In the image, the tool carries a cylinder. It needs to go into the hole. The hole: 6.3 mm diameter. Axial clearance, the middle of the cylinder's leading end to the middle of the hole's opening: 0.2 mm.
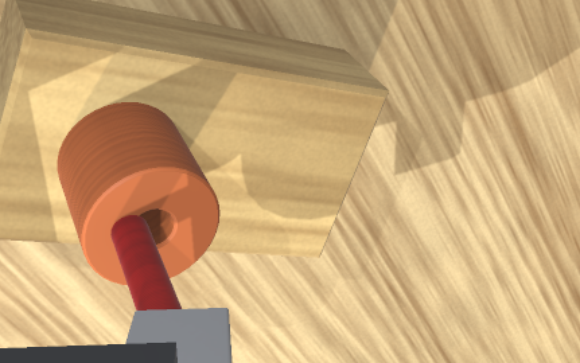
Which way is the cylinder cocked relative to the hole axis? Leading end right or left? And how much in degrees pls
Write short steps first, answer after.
Leading end at [129, 230]
10 mm back along its center line: [146, 276]
If it were straight, that would be at [147, 275]
The difference has a component of 1.6 px left
At about 7.89 px/mm, that's 1.6 / 7.89 = 0.2 mm
Its rear end leans asin(0.2 / 10) = 1° that way, so its leading end points right
Answer: right, 1°

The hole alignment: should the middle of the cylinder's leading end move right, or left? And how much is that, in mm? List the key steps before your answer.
Leading end at [129, 230], hole at [153, 229]
Gap along the axis ≈ 0.2 mm
Pushed straight in, it lands at [129, 229]
Its miss has a component of 22.4 px left
Scale that way ≈ 7.27 px/mm
Offset = 22.4 / 7.27 = 3.1 mm
Answer: right, 3.1 mm

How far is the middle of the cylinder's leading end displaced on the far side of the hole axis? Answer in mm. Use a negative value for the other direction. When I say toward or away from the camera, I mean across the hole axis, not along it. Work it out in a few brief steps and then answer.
Leading end at [129, 230], hole at [153, 229]
Gap along the axis ≈ 0.2 mm
Pushed straight in, it lands at [129, 229]
Its miss has a component of 10.3 px to the near side
Scale that way ≈ 5.55 px/mm
Offset = 10.3 / 5.55 = 1.9 mm
Answer: -1.9

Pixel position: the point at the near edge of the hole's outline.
[146, 213]

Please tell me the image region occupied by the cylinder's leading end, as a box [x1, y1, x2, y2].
[110, 214, 147, 246]

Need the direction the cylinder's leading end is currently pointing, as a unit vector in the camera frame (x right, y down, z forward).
[-0.36, -0.43, 0.83]

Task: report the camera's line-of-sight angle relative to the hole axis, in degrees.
39°

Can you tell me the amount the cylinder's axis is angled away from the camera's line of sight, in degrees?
39°

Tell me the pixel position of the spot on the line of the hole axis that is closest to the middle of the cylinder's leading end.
[153, 230]
